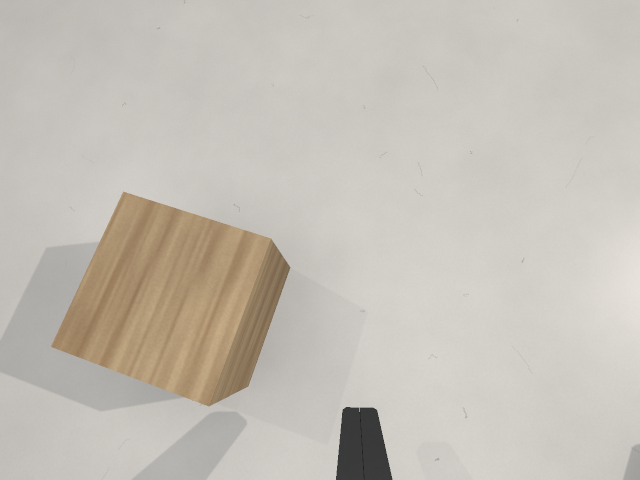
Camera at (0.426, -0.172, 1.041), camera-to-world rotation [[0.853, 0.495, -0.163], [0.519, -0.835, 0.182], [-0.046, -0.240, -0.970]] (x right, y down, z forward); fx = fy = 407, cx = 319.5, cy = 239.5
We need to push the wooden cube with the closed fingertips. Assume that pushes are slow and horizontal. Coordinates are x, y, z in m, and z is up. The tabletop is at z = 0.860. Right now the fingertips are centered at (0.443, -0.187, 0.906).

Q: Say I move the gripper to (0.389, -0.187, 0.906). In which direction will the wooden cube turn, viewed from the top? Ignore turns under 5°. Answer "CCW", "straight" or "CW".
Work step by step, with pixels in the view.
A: The push goes from (359, 413) to (217, 322).
In the view, it goes mostly left.
The center of mass is at (192, 299). Projected to the push's height, it's at (172, 294).
The push's line passes through the center of mass.
Pushing left, through the center of mass, slides it with almost no turn.
Answer: straight

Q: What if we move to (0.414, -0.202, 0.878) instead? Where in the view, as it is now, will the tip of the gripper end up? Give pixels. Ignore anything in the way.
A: (271, 394)

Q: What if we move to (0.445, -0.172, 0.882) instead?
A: (382, 368)

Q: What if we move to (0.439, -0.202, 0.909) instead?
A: (325, 454)

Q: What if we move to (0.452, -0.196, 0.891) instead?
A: (367, 443)
